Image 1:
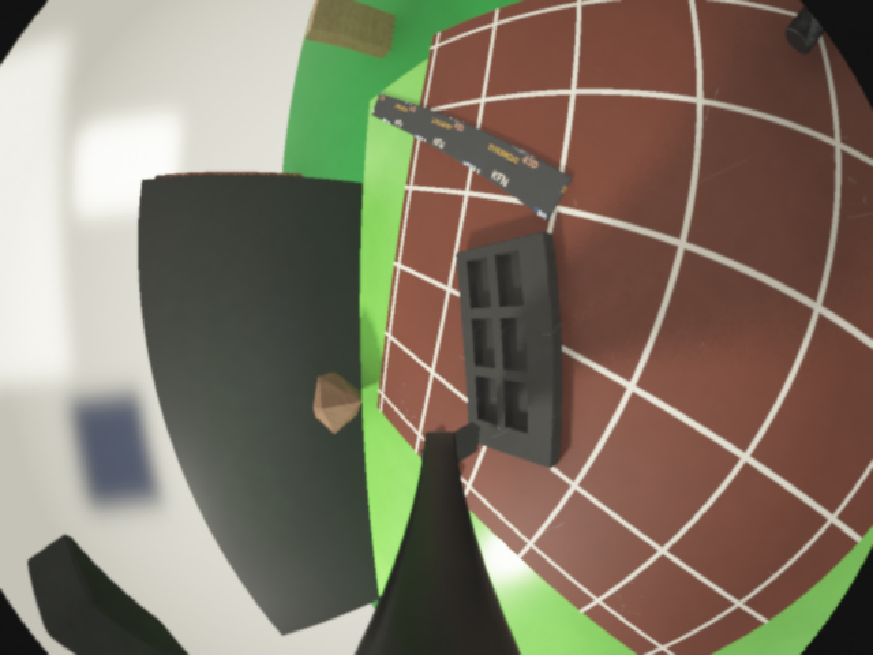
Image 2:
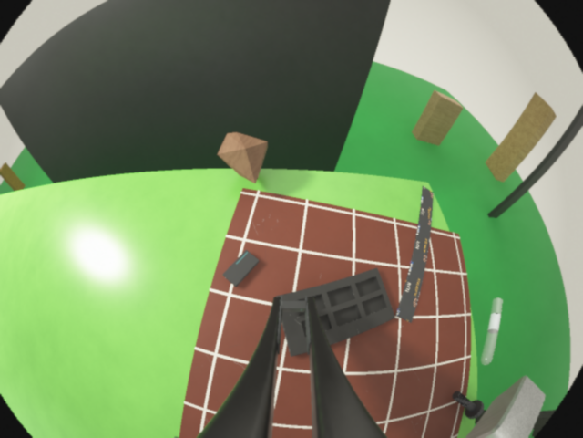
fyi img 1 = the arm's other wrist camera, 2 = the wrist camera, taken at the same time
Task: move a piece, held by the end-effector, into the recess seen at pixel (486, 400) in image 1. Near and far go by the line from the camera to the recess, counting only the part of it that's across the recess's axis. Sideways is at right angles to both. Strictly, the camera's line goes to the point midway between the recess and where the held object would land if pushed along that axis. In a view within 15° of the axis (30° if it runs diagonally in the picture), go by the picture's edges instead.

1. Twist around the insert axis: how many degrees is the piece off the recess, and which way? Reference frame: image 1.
14.9°, clockwise
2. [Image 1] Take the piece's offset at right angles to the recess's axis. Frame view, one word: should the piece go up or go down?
up
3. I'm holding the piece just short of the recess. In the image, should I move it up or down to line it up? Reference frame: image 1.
up
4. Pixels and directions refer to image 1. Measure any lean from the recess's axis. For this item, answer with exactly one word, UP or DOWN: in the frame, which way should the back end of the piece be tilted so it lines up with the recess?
UP
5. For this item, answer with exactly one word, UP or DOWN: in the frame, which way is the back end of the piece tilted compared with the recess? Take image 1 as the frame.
DOWN
